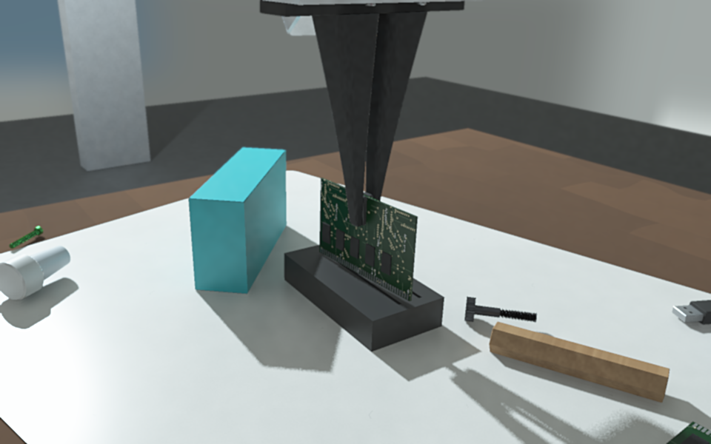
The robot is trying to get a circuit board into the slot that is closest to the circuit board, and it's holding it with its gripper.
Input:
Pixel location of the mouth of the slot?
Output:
(357, 274)
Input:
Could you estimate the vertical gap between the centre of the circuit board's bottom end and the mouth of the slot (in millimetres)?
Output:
1.8
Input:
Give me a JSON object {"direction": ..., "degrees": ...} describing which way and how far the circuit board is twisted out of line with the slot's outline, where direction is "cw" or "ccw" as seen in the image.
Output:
{"direction": "ccw", "degrees": 5}
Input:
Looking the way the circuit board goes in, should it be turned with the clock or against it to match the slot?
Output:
With it
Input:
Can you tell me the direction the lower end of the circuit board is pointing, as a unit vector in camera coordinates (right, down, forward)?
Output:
[-0.04, 0.94, 0.35]
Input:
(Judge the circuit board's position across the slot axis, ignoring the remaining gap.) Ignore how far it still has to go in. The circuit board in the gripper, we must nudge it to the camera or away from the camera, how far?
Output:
Away from the camera, 3.4 mm.
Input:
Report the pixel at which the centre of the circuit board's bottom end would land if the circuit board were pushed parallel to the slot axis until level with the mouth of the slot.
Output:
(361, 277)
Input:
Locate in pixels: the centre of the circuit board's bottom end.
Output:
(361, 274)
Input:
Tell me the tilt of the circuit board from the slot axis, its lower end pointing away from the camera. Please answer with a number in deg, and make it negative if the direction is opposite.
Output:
-1
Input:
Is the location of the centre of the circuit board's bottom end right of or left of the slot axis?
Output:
Right
